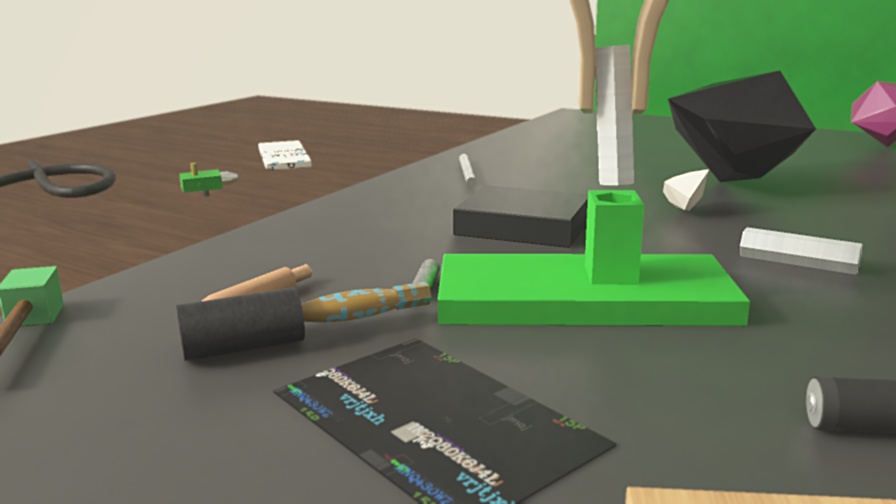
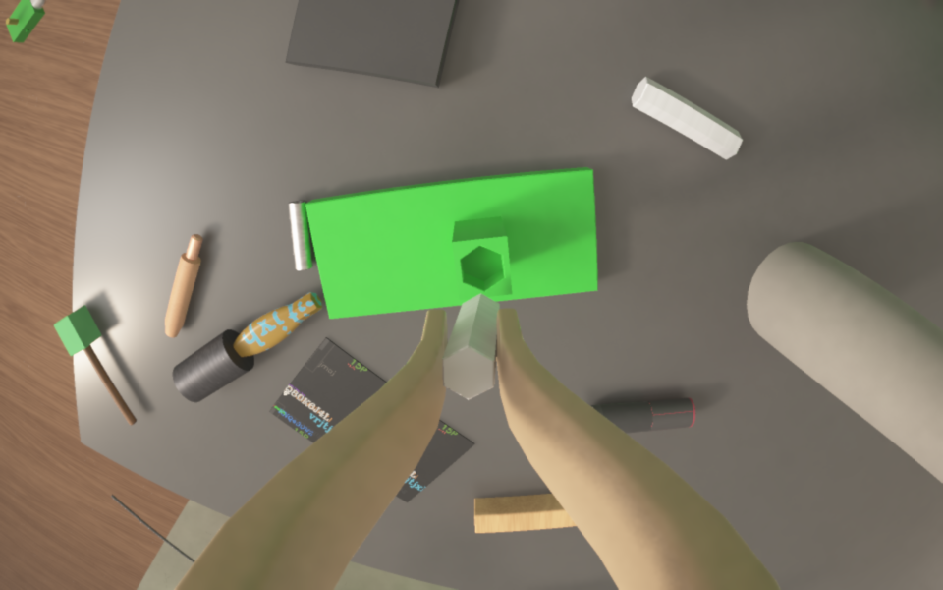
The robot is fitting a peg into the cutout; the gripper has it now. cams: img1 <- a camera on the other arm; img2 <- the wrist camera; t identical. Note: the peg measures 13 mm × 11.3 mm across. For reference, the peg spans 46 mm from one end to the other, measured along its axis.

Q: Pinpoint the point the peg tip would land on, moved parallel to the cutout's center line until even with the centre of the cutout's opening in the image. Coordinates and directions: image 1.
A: (615, 206)
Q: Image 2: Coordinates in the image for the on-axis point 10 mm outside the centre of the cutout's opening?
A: (483, 279)
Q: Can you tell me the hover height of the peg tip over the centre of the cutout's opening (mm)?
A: 8.3 mm
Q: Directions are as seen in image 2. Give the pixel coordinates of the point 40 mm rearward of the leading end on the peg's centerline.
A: (470, 363)
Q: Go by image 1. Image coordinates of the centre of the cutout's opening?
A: (615, 197)
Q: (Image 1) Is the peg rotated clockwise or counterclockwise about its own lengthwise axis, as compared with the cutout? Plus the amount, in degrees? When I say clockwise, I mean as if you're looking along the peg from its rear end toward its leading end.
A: clockwise, 6 degrees
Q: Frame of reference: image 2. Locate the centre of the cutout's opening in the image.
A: (482, 268)
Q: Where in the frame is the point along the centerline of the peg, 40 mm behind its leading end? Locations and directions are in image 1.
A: (612, 65)
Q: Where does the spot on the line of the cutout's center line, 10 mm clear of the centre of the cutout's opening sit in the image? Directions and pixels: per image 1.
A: (617, 170)
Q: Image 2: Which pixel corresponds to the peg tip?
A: (481, 313)
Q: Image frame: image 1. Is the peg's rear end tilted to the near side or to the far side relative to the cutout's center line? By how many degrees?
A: far side, 6 degrees
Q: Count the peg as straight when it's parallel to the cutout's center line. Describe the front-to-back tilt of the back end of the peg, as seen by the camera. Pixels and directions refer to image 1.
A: Leaning away from the camera
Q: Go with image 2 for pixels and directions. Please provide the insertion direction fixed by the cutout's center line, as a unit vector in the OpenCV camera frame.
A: [0.00, -0.36, 0.93]
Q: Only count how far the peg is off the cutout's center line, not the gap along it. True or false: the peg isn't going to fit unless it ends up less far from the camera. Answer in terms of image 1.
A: False
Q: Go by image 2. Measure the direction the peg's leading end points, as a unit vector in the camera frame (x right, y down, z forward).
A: [0.08, -0.25, 0.97]
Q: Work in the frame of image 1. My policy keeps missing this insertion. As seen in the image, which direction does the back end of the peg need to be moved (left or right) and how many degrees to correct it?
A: Right, 5 degrees
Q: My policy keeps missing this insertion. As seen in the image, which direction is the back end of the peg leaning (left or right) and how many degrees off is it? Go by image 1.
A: Left, 5 degrees
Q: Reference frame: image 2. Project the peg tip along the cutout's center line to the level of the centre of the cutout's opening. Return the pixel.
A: (480, 303)
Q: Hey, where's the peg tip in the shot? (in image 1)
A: (616, 183)
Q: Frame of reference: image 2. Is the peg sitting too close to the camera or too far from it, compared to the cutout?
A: Too far
